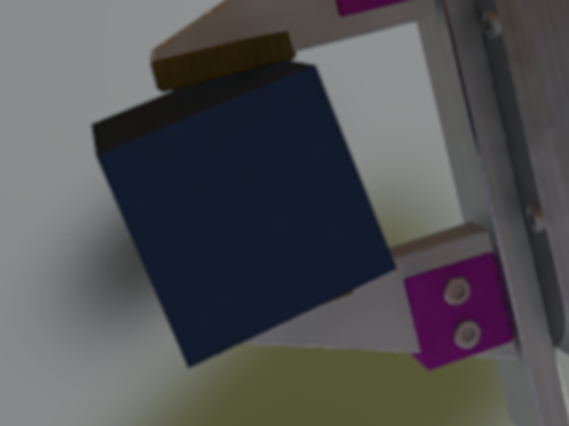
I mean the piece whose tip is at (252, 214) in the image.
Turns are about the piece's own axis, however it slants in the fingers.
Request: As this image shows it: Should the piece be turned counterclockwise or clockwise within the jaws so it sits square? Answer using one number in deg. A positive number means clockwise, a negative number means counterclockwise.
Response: 8.0
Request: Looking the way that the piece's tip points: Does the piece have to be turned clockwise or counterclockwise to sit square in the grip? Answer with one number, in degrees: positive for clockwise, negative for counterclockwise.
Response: -8.0
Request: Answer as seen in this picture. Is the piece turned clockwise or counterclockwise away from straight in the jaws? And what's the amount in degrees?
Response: Counterclockwise, 8.0°
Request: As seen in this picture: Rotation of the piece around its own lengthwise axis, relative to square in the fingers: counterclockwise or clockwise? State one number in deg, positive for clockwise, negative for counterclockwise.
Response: -8.0
